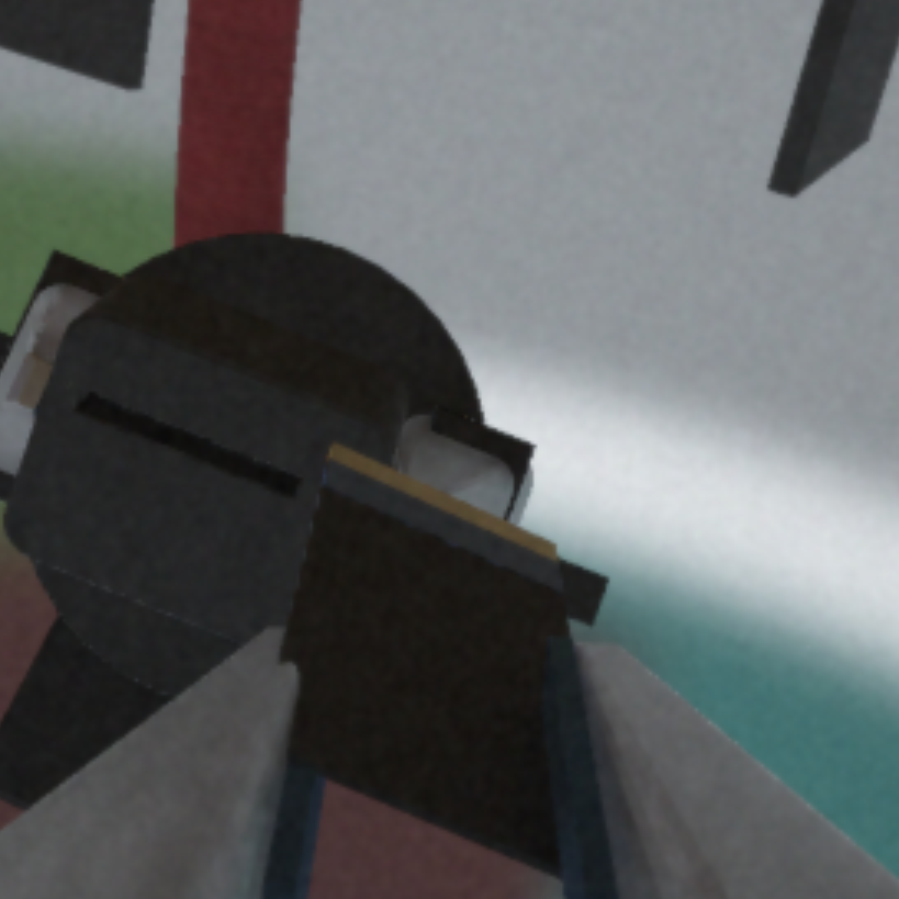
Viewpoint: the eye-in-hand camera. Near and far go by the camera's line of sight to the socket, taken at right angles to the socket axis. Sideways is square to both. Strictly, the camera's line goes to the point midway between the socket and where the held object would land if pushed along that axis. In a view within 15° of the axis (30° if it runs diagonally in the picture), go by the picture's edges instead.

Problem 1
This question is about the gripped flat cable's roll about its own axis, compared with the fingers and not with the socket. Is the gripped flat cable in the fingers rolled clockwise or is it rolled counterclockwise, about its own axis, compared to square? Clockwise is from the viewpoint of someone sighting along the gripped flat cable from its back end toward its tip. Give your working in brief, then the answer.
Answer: Across its tip, its midline runs from (331, 447) to (553, 548)
Square in the fingers, that would run from (320, 492) to (566, 504)
So it's rolled about 23° clockwise
Answer: Clockwise
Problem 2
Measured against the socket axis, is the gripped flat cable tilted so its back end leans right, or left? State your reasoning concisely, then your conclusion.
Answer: Tip at (443, 498)
30 mm back along its center line: (440, 668)
If it were straight, that would be at (409, 671)
The difference has a component of 26.1 px right
At about 13.46 px/mm, that's 26.1 / 13.46 = 1.9 mm
Its back end leans asin(1.9 / 30) = 4° that way, so its tip points left
Answer: Right
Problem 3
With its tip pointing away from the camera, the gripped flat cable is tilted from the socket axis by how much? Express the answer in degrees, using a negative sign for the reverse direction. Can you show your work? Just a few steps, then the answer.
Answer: Tip at (443, 498)
30 mm back along its center line: (440, 668)
If it were straight, that would be at (409, 671)
The difference has a component of 14.9 px towards the camera
At about 12.06 px/mm, that's 14.9 / 12.06 = 1.2 mm
Its back end leans asin(1.2 / 30) = 2° that way, so its tip points away from the camera
Answer: +2
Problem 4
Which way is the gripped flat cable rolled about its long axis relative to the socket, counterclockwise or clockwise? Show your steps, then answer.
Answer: Across its tip, its midline runs from (331, 447) to (553, 548)
Matched to the socket, that would run from (327, 455) to (556, 540)
So it's rolled about 4° clockwise
Answer: Clockwise
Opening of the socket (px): (187, 444)
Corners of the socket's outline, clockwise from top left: (80, 389), (300, 478), (293, 498), (74, 409)
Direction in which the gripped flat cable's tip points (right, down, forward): [0.01, -0.22, 0.98]
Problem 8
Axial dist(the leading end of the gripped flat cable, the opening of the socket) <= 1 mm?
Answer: No
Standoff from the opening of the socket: 9.7 mm
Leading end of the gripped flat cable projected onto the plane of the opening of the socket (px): (450, 458)
